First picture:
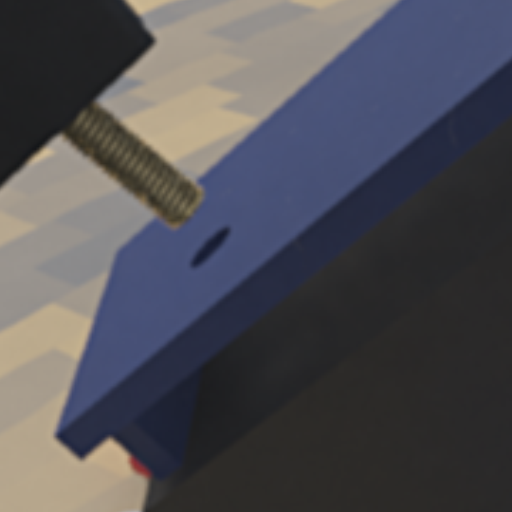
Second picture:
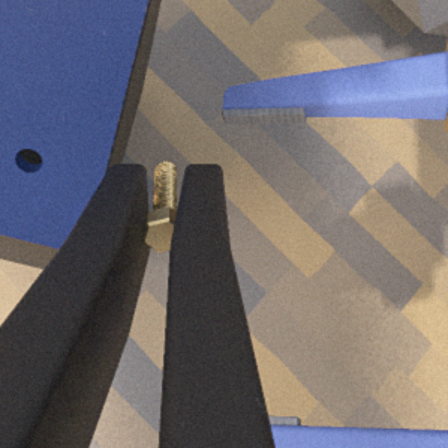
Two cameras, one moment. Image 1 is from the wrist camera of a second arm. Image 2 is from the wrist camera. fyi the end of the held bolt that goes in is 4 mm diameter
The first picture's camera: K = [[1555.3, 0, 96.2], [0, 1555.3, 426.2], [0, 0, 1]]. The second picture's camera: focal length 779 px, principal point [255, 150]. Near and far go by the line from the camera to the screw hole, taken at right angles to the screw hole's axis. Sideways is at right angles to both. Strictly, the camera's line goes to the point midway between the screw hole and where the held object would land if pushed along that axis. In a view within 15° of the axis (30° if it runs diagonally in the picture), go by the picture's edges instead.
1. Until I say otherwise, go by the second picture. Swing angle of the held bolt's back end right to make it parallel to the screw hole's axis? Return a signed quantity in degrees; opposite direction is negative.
-6
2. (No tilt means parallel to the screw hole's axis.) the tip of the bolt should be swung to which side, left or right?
right
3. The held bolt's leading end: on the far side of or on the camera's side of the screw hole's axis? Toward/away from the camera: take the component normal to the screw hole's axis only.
Camera's side
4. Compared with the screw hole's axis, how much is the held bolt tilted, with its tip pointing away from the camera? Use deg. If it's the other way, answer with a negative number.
-2
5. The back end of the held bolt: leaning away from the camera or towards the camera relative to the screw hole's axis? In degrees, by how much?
Away, 2 degrees
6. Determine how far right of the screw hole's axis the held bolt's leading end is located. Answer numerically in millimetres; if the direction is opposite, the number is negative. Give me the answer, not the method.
24.2
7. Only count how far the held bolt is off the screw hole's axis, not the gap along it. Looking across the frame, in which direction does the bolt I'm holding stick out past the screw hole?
To the right.
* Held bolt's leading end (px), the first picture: [188, 209]
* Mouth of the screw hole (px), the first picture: [210, 247]
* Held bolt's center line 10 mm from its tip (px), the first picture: [89, 128]
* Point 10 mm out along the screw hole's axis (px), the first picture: [136, 176]
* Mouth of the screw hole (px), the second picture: [28, 160]
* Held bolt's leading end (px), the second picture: [165, 170]
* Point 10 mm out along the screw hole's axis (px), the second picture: [14, 186]
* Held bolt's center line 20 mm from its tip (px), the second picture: [163, 236]
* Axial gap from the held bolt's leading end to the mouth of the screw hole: 10.6 mm
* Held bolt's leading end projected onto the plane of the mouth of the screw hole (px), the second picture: [171, 144]
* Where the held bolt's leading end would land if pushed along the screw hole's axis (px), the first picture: [283, 301]
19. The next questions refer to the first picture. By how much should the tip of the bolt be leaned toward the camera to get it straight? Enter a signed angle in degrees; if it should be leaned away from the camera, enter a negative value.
4°
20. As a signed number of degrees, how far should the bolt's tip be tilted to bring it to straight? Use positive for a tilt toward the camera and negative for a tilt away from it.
+4°
